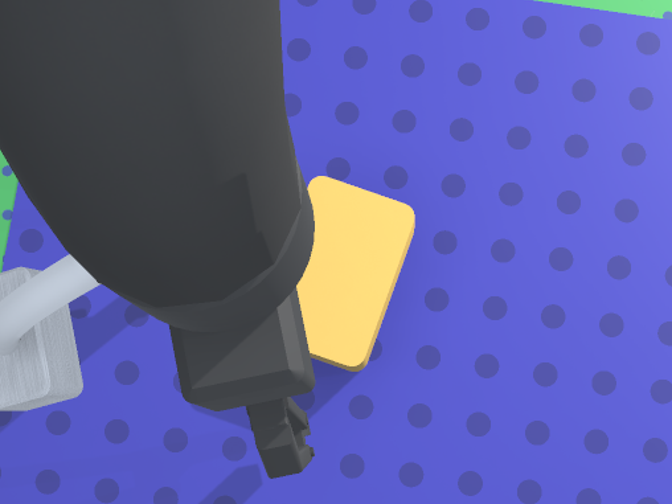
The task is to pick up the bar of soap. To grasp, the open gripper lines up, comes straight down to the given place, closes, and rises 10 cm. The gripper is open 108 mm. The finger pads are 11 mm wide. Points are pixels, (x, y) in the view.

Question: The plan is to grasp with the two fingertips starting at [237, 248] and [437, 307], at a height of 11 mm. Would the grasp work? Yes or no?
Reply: Yes
